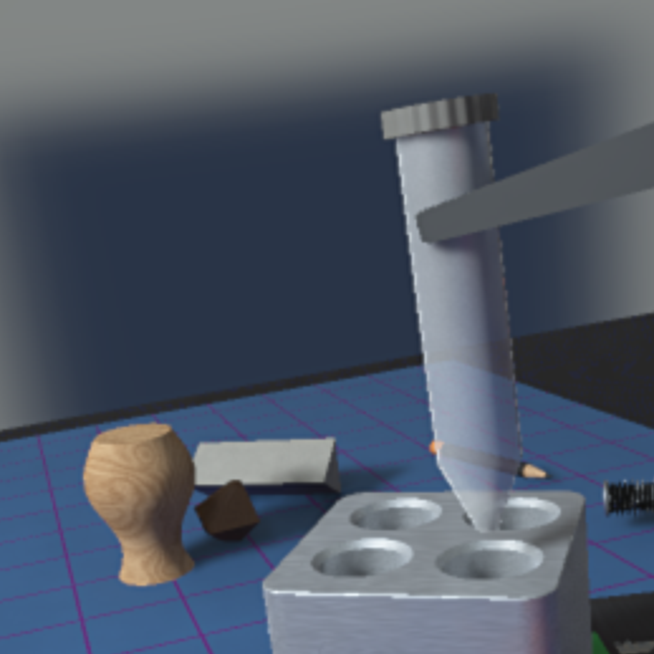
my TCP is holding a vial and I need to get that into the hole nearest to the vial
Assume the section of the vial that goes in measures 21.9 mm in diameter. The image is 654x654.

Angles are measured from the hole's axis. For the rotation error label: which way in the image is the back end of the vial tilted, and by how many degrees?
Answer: Left, 2°
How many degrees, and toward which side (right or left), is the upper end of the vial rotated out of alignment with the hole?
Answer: 2° to the left
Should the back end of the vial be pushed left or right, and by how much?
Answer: Right, 2°
